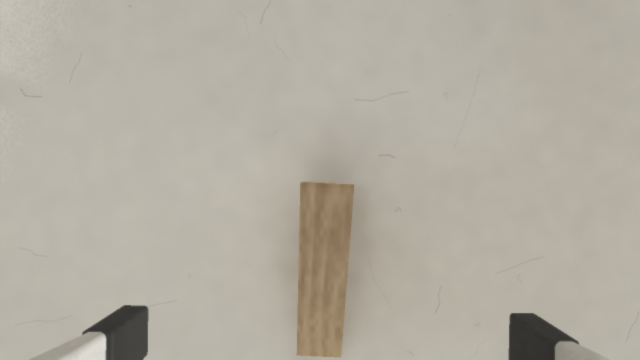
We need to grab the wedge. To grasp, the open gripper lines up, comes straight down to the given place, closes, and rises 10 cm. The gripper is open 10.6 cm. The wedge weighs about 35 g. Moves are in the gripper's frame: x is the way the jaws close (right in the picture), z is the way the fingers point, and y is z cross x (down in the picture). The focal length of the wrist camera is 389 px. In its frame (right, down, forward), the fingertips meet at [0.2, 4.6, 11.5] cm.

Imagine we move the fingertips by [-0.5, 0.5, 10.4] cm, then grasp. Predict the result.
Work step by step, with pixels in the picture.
Open fingertips: [222, 267] and [410, 271]
Their height above the table: 0.6 cm
Way in: clear.
The fingers overlap it by 1.9 cm from their tips.
Width at the pads: 2.5 cm
Once gripped, the pads press on it head-on.
Weight: about 35 g
Center of mass: [323, 247], 1.3 cm horizontally from the middle of where it's gripped
The pads can hold that.
Answer: It's held firmly, and lifts cleanly.

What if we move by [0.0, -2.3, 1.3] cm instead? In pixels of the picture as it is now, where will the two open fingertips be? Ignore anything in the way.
[167, 245] and [490, 251]

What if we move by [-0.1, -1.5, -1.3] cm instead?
[123, 294] and [528, 302]

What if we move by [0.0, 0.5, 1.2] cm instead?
[165, 331] and [489, 338]
